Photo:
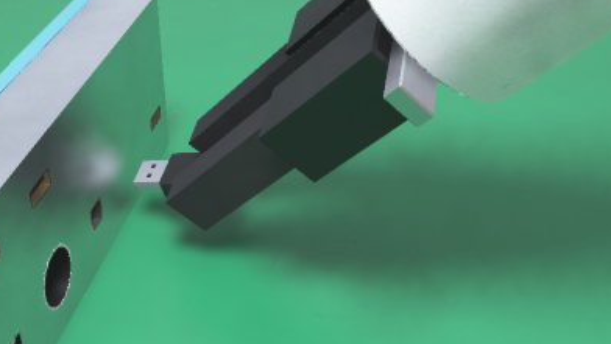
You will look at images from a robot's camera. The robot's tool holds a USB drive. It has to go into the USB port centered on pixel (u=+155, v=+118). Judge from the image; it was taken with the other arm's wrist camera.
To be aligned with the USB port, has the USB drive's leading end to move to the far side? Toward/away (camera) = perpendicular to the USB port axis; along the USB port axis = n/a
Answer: yes
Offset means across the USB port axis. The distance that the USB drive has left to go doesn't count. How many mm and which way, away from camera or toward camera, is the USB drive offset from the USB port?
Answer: 28.2 mm toward the camera.
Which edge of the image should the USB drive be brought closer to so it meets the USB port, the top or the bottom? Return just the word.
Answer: top
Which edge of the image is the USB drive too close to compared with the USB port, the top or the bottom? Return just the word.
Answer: bottom
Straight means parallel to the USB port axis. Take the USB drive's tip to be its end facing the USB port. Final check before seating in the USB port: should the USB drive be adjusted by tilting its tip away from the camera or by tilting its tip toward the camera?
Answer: It should be adjusted by tilting its tip 9.2° toward the camera.
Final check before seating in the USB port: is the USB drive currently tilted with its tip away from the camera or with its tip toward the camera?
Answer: It is tilted with its tip 9.2° away from the camera.
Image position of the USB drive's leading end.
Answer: [139, 175]
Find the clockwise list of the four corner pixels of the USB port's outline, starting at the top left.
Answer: [159, 105], [160, 116], [151, 131], [150, 120]
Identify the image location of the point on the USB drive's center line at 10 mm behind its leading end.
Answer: [163, 175]
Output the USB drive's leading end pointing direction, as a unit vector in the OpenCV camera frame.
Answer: [-0.93, -0.01, 0.36]
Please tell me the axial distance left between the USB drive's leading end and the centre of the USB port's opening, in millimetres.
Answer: 4.9
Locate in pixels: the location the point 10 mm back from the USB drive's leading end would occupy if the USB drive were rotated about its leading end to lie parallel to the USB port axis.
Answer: [165, 178]
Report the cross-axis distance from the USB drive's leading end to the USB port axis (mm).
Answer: 36.5
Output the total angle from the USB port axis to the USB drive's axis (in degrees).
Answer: 11.5
